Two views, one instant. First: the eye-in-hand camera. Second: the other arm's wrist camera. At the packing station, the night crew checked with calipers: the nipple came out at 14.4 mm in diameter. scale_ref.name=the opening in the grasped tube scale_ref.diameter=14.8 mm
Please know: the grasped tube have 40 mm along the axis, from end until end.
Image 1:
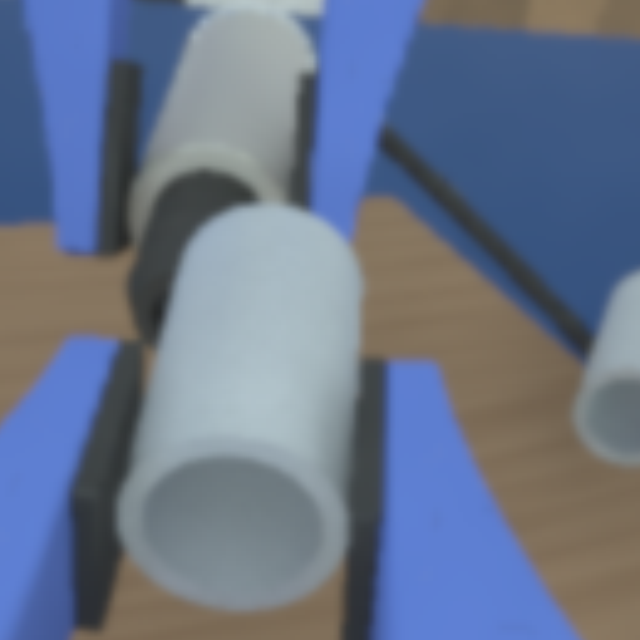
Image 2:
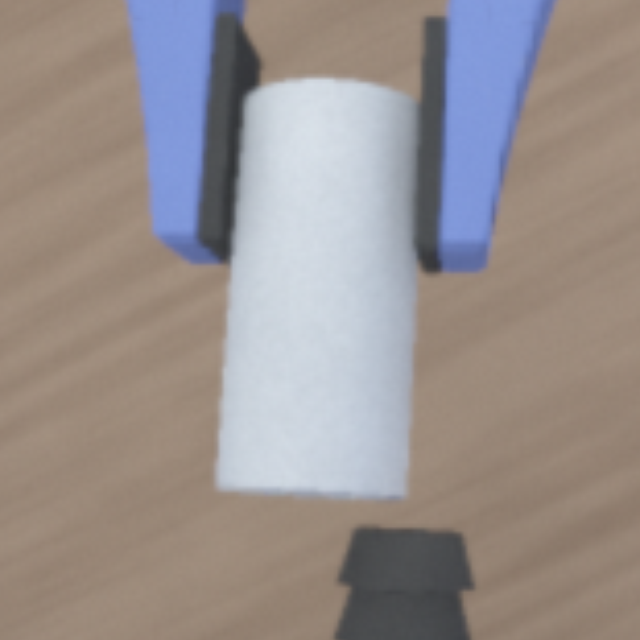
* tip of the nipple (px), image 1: (183, 317)
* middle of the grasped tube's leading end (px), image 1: (270, 282)
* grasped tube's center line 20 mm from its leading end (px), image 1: (253, 392)
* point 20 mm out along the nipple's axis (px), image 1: (156, 418)
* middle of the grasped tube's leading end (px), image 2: (311, 495)
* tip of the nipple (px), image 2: (408, 530)
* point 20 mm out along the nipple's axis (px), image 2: (417, 337)
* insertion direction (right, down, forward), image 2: [-0.05, 0.99, -0.12]
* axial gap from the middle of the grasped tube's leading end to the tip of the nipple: 3.2 mm
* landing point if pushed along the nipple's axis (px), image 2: (309, 528)
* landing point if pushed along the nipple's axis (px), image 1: (272, 268)

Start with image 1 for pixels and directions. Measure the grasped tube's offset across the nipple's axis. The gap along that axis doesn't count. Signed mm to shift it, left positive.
8.1 mm

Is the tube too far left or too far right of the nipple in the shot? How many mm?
Right, 8.1 mm

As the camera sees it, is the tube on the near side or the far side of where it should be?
the near side

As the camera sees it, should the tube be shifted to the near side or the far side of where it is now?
the far side

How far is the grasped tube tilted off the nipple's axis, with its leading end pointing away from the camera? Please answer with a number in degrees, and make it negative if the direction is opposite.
-2

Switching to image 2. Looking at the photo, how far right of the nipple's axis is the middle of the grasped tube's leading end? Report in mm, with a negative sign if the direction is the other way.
-9.9

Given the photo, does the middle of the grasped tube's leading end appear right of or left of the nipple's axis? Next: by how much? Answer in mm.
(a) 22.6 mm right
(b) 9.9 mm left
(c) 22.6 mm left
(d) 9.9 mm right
b

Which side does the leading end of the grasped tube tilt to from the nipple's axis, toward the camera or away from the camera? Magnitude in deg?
2 degrees toward

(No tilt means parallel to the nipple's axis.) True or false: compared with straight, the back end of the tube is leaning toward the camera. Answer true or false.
false

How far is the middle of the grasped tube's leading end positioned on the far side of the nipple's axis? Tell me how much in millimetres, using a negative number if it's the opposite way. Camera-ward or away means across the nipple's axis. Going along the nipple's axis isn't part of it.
-5.9

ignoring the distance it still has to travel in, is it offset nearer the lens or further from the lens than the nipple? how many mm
nearer the lens, 5.9 mm
